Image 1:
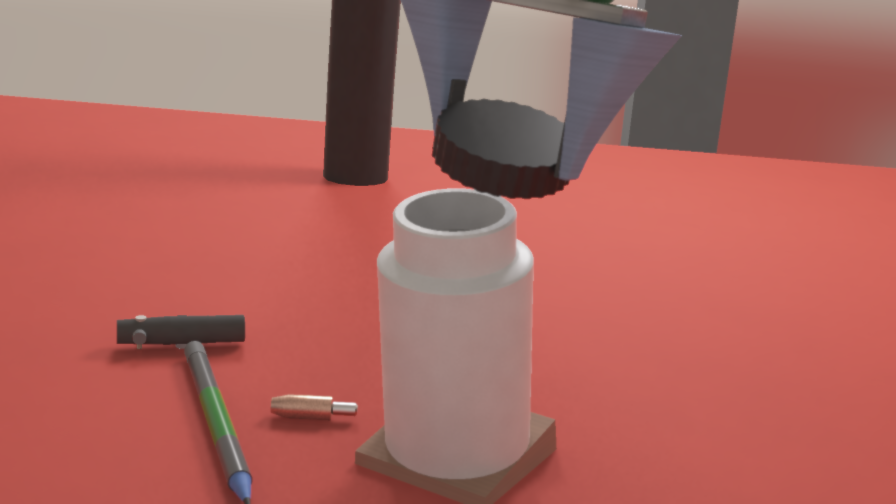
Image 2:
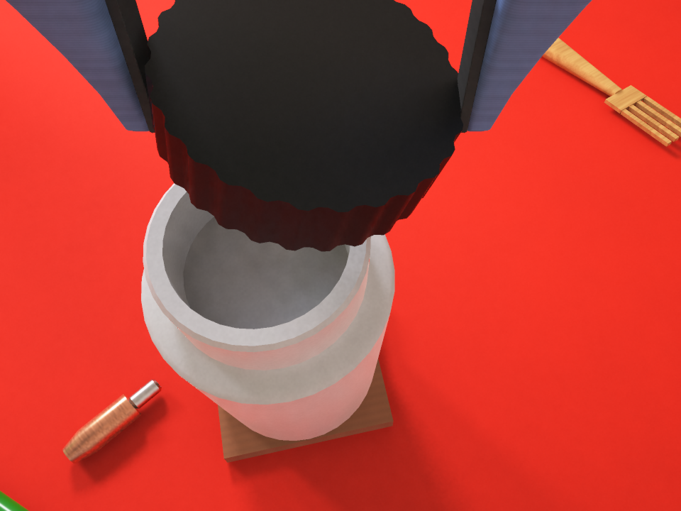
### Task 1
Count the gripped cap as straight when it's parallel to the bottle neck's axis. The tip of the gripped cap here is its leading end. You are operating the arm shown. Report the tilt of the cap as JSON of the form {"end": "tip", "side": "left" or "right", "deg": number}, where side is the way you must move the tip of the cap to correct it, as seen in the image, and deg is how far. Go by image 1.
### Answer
{"end": "tip", "side": "right", "deg": 10}

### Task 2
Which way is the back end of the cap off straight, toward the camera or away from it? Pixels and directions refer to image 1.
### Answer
Toward the camera, by 7°.

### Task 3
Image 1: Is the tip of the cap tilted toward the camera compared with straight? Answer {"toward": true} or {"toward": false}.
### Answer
{"toward": false}

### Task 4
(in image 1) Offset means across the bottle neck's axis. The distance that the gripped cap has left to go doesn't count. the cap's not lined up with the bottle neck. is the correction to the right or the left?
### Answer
to the left

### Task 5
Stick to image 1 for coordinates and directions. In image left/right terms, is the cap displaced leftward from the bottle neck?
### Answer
No

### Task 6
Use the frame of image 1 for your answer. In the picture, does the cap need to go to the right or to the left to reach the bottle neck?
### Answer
It needs to go to the left.

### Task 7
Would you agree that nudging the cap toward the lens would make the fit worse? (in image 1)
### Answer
No
